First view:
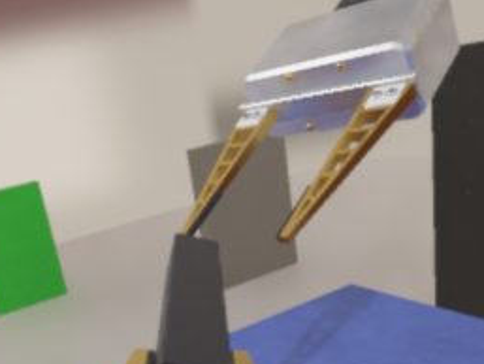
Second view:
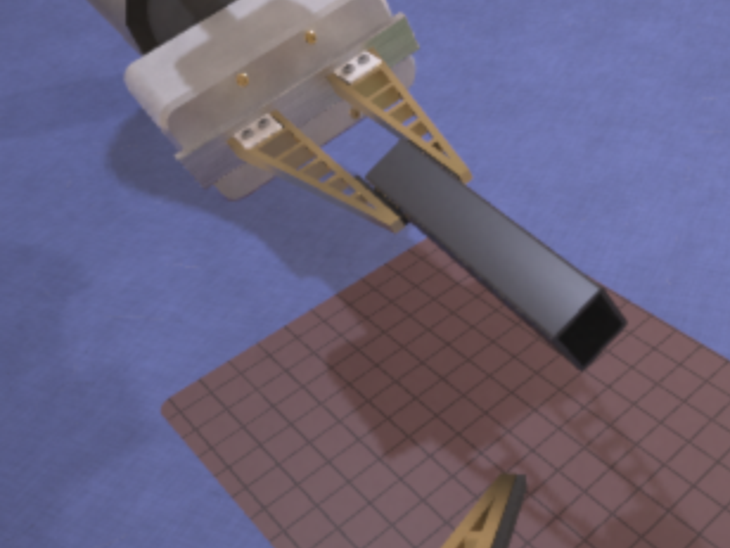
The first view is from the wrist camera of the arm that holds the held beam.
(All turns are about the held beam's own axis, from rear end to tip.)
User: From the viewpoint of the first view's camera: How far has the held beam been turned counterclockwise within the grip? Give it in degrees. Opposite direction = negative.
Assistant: -12

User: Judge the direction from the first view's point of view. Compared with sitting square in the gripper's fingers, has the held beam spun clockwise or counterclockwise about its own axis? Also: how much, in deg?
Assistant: clockwise, 12 deg

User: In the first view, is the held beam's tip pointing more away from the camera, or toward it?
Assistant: away
